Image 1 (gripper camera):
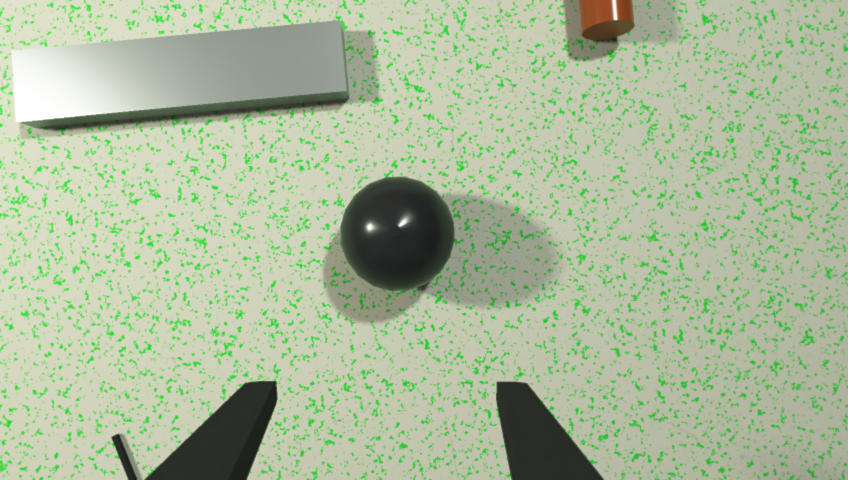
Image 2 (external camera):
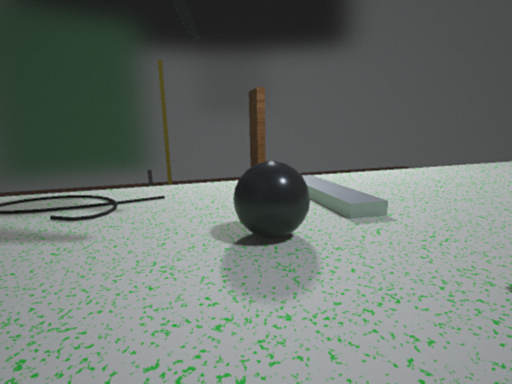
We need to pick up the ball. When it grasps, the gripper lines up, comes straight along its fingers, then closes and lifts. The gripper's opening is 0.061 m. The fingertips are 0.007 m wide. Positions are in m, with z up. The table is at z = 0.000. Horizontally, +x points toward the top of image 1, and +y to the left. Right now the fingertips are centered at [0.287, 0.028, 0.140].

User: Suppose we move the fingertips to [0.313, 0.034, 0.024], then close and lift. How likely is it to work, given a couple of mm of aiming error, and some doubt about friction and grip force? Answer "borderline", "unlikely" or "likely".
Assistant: unlikely

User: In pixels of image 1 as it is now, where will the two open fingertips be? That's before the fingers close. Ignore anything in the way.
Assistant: [327, 283] and [454, 283]
